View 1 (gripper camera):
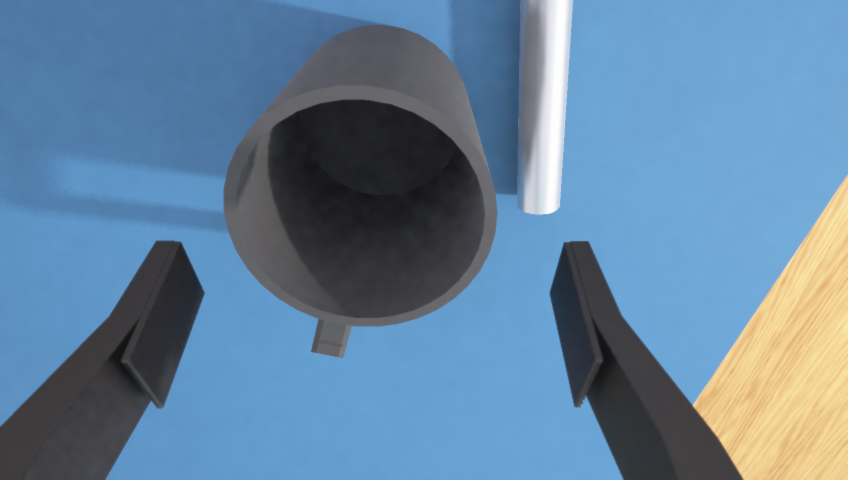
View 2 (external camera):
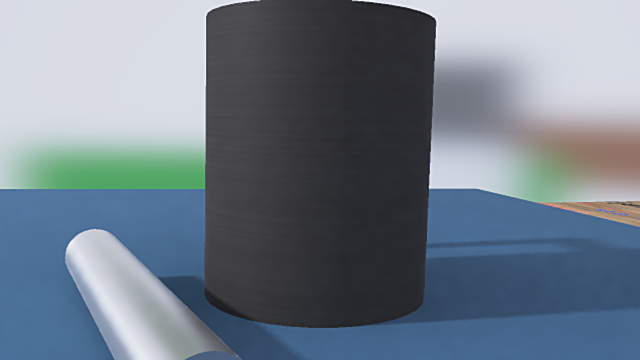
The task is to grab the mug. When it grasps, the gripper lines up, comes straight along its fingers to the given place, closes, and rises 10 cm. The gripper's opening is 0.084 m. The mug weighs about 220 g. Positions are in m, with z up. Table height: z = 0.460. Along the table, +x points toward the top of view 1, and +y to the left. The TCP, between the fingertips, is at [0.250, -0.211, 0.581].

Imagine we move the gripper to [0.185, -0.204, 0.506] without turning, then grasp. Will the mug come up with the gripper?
Yes.

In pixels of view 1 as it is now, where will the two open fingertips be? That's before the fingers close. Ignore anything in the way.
[279, 296] and [480, 296]

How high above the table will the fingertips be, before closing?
0.046 m

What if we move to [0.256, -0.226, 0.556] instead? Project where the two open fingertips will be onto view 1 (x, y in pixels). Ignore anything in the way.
[281, 195] and [595, 196]

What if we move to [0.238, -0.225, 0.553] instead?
[290, 246] and [580, 247]
